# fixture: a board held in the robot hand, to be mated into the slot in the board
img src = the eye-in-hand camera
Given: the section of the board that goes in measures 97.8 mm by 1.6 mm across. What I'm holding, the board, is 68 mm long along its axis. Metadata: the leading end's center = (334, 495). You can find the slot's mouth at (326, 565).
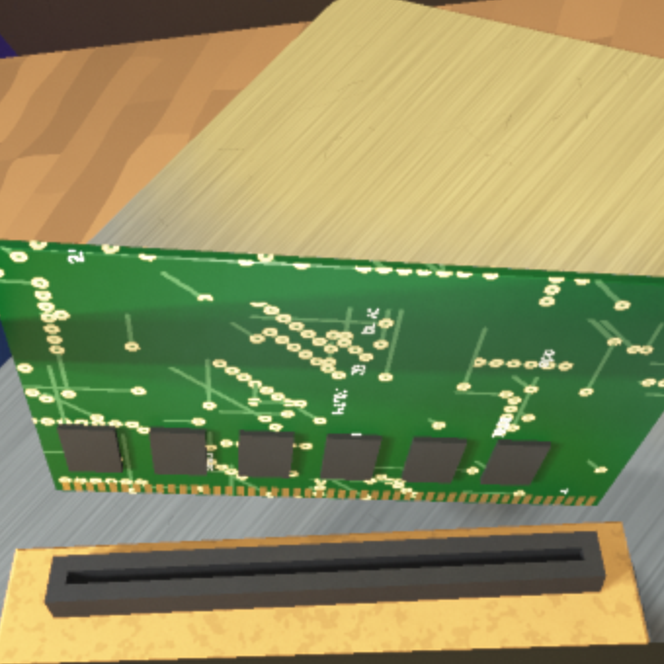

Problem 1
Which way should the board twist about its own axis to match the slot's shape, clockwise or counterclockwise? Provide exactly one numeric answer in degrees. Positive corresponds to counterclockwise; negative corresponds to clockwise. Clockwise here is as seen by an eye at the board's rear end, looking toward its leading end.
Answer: +1
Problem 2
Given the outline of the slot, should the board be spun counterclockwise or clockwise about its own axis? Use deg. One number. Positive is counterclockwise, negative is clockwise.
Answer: +1
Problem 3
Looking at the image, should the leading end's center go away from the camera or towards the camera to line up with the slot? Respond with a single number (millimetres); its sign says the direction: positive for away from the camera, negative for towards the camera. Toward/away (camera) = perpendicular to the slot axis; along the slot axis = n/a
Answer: -4.8
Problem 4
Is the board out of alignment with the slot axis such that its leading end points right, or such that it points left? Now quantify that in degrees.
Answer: left, 7°
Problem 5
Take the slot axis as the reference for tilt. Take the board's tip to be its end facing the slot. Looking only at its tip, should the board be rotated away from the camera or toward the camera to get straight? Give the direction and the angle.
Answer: Toward the camera, 6°
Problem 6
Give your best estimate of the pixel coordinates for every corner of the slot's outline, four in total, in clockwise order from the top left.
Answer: (75, 571), (574, 547), (576, 560), (73, 584)
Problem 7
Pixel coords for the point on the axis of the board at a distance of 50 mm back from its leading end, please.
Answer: (364, 342)
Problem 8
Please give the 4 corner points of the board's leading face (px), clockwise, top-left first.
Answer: (72, 483), (581, 498), (583, 506), (71, 491)
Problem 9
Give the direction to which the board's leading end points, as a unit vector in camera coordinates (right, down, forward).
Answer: [-0.12, 0.58, 0.80]
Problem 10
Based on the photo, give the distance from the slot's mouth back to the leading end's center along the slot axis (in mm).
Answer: 17.5 mm
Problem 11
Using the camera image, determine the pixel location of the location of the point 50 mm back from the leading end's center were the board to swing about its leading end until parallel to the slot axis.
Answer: (319, 315)
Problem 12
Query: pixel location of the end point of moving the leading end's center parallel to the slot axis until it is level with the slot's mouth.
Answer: (338, 541)
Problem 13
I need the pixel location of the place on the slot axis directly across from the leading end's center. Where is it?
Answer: (321, 520)
